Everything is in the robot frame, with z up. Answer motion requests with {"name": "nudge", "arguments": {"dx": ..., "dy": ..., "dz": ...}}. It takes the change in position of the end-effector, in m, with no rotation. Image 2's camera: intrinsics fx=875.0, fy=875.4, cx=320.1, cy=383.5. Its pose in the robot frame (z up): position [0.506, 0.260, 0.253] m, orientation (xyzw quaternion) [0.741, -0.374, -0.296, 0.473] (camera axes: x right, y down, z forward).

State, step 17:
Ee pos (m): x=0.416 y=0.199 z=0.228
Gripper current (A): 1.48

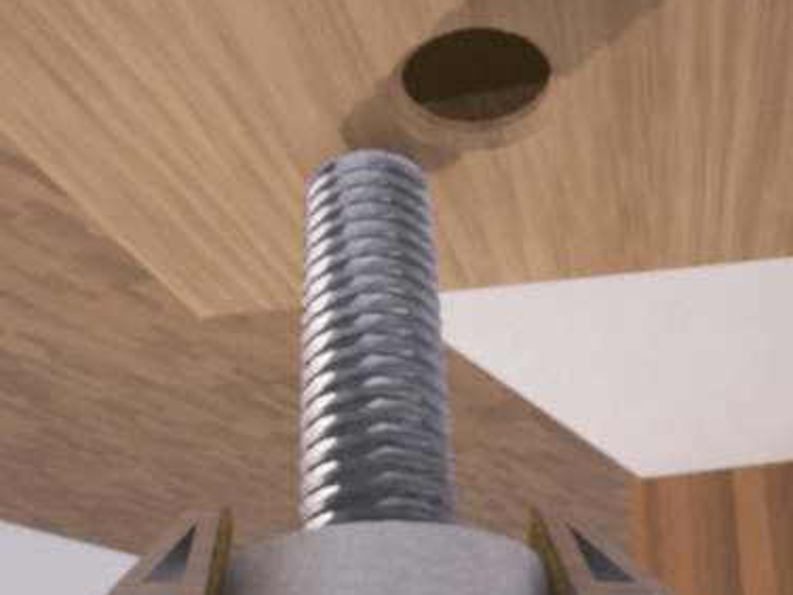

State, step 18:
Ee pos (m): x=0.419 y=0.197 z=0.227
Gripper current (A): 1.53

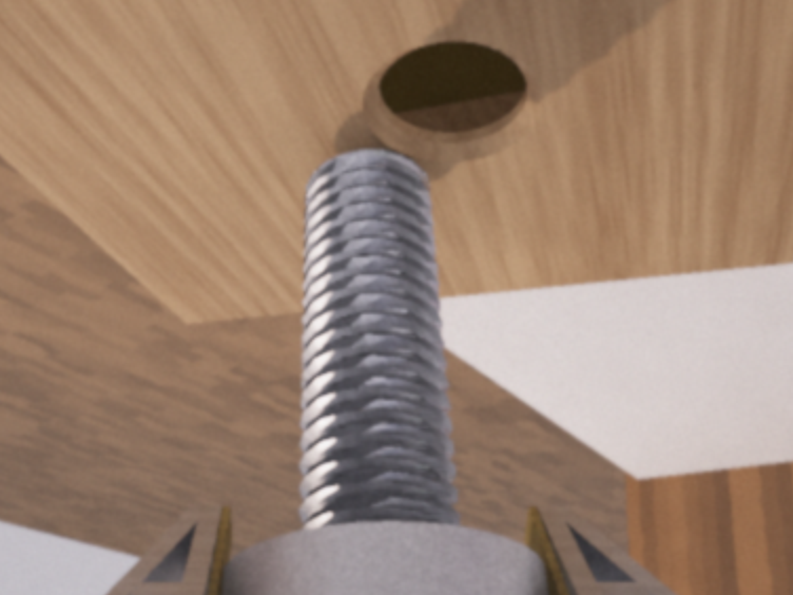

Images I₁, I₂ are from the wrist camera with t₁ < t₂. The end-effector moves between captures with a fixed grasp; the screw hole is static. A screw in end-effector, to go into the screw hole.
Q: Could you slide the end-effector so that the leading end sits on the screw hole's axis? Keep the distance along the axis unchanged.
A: {"name": "nudge", "arguments": {"dx": 0.020, "dy": 0.000, "dz": 0.000}}
